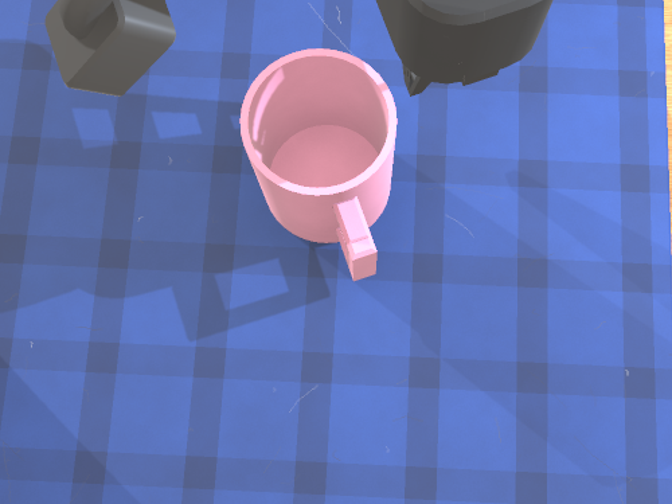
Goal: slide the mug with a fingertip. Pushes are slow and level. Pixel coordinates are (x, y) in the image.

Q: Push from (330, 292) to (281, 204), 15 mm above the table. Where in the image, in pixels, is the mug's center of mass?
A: (327, 169)

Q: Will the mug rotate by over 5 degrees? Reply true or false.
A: true
